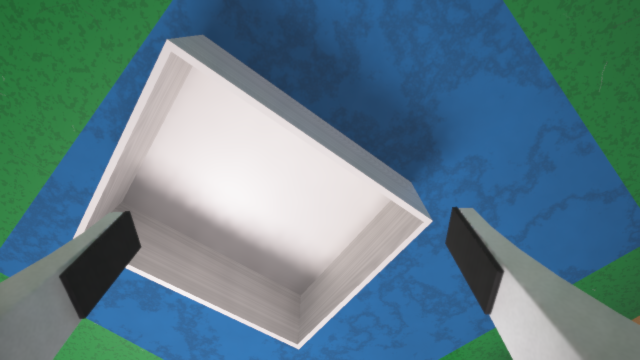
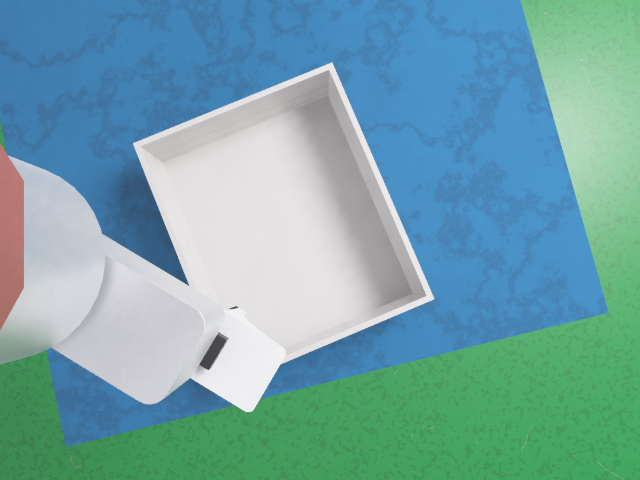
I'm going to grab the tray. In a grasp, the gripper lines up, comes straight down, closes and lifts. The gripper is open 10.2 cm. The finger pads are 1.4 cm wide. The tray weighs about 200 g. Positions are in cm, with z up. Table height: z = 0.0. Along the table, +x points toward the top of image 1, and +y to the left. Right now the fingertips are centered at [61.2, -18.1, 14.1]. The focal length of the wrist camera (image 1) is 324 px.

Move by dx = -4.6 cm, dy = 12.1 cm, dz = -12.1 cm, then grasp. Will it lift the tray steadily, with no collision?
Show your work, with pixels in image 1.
Open fingertips: [70, 184] and [210, 182]
Their height above the table: 1.9 cm
Way in: clear.
The fingers overlap it by 3.5 cm from their tips.
Width at the pads: 1.4 cm
Once gripped, the pads press on it head-on.
Weight: about 200 g
Center of mass: [258, 203], 9.9 cm horizontally from the middle of where it's gripped
The pads can hold that.
Answer: Yes

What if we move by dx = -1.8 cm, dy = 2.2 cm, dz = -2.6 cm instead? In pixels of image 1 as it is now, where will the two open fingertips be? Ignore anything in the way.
[124, 228] and [365, 225]
